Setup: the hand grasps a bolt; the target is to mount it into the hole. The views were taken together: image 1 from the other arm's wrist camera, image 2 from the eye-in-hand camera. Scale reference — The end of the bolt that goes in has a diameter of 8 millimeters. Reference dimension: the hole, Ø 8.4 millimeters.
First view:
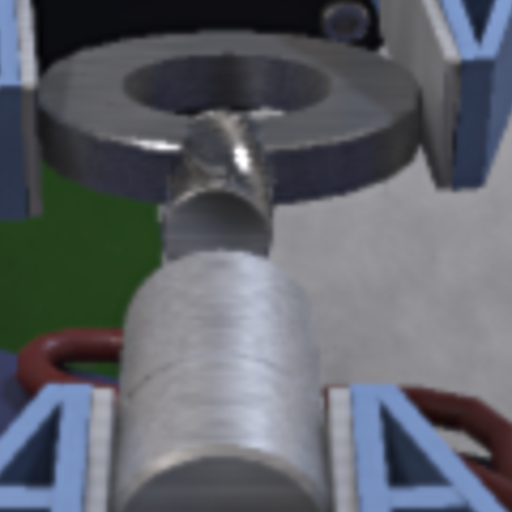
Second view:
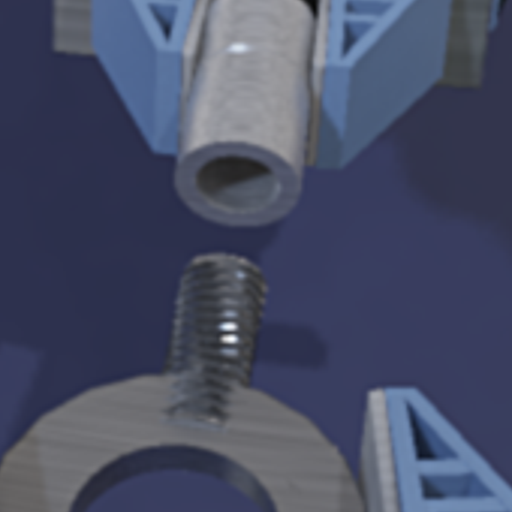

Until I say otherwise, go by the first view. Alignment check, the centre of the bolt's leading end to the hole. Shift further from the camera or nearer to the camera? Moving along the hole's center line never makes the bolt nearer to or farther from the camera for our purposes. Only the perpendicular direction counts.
Further
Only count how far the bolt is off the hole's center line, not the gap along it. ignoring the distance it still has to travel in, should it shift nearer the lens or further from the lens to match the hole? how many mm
further from the lens, 1 mm
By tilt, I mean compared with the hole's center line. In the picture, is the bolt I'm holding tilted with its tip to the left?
Yes
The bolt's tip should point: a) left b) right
b
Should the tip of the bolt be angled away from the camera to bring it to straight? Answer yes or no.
yes
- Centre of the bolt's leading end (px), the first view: (216, 237)
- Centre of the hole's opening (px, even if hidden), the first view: (220, 334)
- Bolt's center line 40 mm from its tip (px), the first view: (231, 69)
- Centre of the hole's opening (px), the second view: (237, 184)
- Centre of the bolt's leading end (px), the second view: (225, 277)
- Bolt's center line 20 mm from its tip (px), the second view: (189, 465)
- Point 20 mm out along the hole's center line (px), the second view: (212, 345)
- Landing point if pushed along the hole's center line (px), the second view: (240, 179)
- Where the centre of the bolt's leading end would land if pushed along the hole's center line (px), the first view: (215, 323)
